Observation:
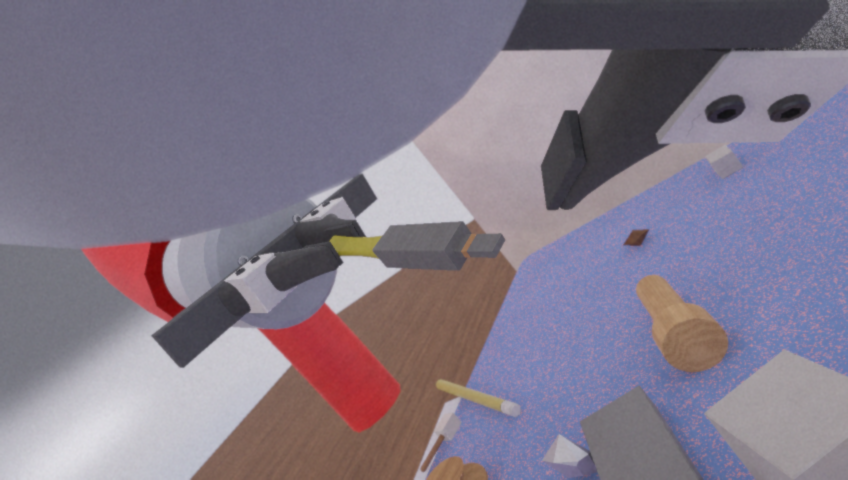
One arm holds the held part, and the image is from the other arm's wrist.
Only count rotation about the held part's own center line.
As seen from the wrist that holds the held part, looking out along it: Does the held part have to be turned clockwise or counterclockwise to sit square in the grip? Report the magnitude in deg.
counterclockwise, 11.5°

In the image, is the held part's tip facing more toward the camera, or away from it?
toward

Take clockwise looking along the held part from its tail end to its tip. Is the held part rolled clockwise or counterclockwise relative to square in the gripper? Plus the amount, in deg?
clockwise, 11.5°
